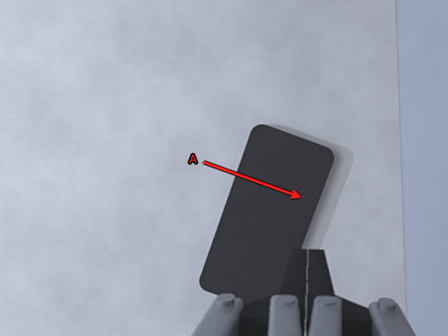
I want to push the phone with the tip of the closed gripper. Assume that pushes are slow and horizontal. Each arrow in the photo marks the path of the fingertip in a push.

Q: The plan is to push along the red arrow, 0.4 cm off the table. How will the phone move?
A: It slides, and turns clockwise by about 35° (seen from above).
